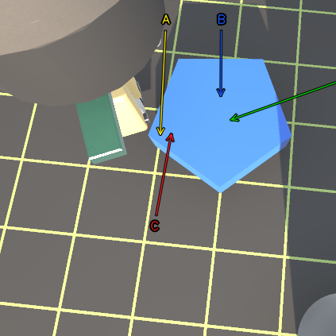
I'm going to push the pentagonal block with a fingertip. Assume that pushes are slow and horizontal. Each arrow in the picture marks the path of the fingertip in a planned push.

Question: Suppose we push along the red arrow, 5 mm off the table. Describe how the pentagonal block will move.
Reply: It slides, and turns clockwise by about 25° (seen from above).
